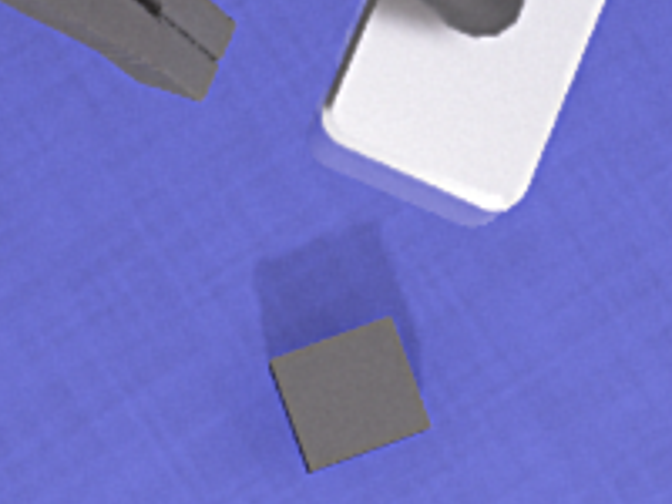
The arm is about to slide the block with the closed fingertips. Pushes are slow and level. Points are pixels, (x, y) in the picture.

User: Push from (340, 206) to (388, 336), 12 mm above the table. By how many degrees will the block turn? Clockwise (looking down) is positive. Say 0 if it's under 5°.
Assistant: 28
